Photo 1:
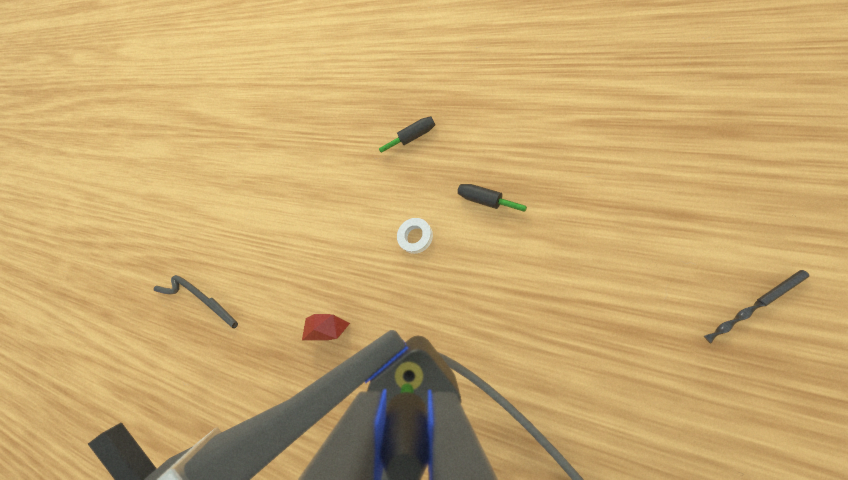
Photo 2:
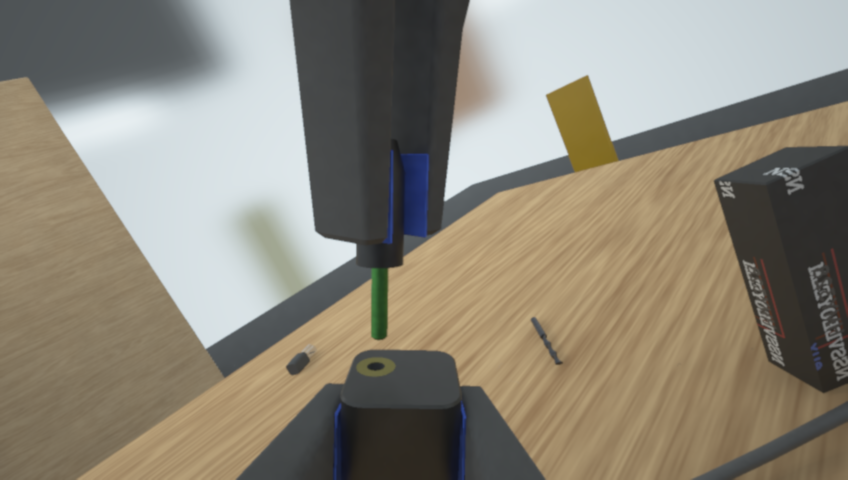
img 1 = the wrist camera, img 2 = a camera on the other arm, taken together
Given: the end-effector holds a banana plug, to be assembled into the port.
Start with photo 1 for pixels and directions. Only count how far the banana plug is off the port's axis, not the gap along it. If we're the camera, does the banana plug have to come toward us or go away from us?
toward us
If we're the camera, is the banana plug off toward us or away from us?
away from us
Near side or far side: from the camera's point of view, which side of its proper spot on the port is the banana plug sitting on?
Far side
